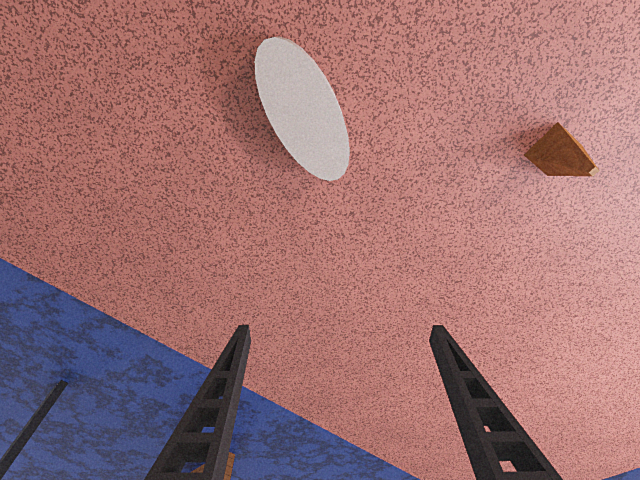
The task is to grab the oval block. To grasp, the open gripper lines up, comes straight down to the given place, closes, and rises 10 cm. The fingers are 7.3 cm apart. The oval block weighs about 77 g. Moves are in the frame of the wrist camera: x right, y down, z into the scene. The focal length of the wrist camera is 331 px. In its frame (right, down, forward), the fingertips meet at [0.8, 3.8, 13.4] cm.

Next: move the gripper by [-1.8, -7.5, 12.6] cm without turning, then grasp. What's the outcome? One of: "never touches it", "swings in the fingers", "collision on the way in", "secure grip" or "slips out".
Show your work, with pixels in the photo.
Open fingertips: [261, 191] and [354, 192]
Their height above the table: 1.4 cm
Way in: clear.
Between the pads: nothing. They close 0.9 cm to the side of it.
Answer: never touches it
